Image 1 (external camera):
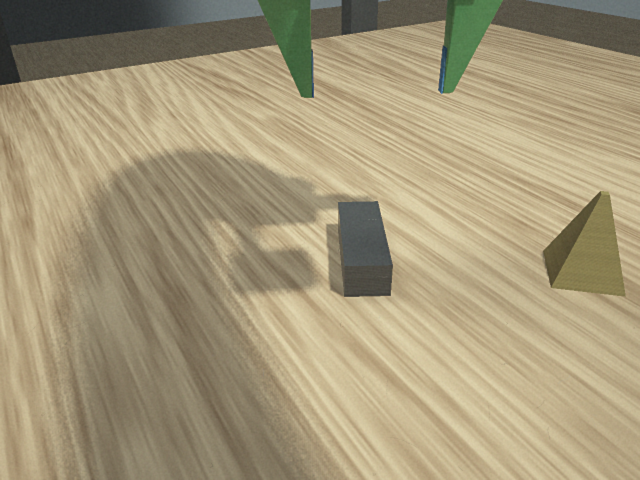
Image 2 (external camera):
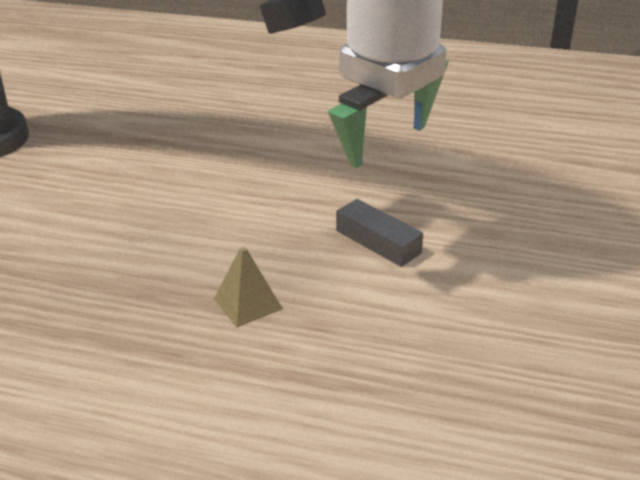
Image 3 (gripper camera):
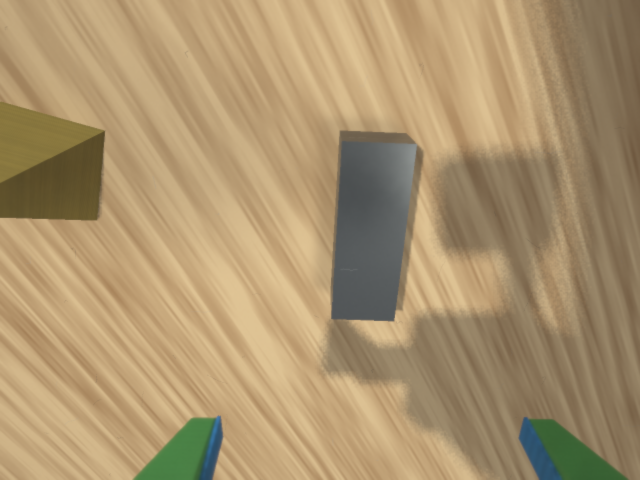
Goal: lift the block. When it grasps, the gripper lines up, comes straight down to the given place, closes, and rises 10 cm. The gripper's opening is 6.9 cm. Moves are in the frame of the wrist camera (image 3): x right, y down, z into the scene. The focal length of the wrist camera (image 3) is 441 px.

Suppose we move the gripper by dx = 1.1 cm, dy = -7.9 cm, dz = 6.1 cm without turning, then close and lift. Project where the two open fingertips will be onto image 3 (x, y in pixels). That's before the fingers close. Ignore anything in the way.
[289, 144] and [475, 144]

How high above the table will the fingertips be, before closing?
1.2 cm

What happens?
It's held firmly, and lifts cleanly.
